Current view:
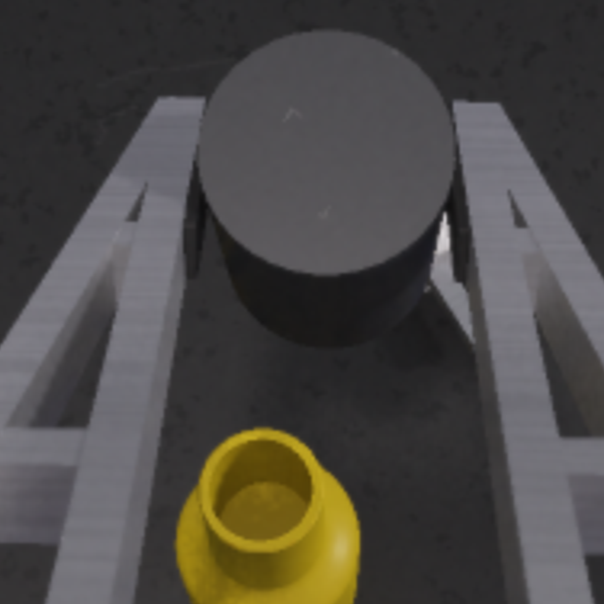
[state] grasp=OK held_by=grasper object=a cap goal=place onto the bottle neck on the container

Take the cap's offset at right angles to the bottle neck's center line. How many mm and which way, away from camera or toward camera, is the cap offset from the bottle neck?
12 mm away from the camera.

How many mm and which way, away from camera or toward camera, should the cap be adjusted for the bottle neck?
12 mm toward the camera.

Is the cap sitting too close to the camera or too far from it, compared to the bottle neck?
Too far

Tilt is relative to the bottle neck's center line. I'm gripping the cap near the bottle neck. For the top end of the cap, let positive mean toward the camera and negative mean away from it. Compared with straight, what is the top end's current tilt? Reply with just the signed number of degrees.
10

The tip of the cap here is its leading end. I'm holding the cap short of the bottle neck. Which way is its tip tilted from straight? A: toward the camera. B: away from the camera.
B

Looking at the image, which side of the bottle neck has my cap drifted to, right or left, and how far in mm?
Right, 9 mm

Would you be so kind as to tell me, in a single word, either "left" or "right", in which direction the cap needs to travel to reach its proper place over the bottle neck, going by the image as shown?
left
